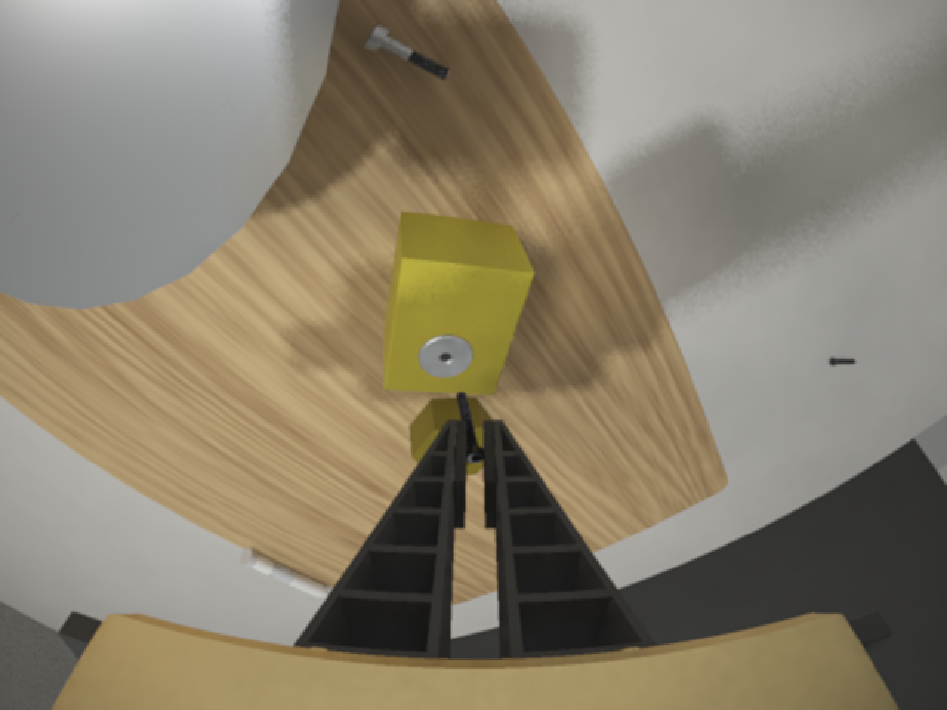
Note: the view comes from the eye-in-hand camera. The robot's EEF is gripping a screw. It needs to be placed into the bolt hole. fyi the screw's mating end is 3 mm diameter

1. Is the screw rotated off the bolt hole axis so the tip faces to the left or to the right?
Left
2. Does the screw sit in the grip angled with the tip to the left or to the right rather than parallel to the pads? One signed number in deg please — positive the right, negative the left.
-10
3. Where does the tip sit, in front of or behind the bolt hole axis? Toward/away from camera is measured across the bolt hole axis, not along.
Behind
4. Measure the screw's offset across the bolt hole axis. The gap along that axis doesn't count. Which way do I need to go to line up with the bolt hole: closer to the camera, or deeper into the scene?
Closer to the camera.
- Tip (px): [460, 395]
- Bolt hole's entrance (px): [445, 358]
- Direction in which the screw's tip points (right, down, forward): [-0.17, -0.57, 0.81]
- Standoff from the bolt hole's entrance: 13 mm
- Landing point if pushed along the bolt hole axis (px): [456, 365]
